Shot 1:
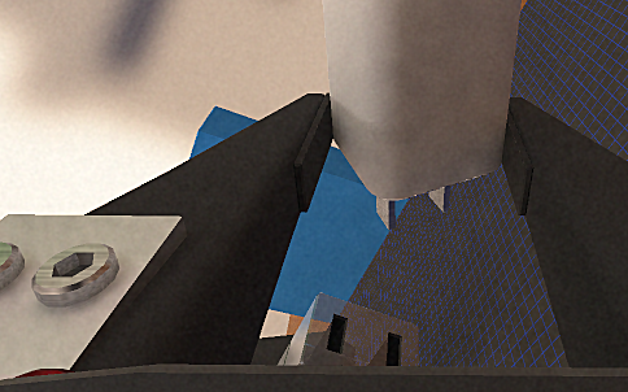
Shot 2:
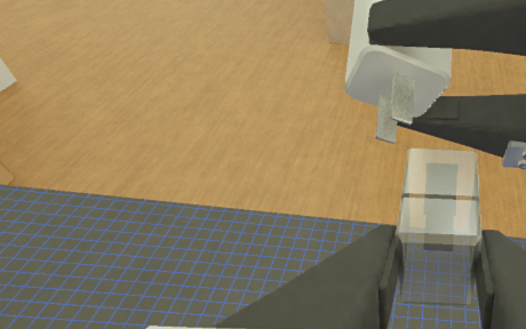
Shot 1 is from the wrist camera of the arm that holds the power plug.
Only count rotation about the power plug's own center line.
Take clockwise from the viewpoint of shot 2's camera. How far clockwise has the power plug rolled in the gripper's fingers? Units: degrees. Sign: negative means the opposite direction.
27
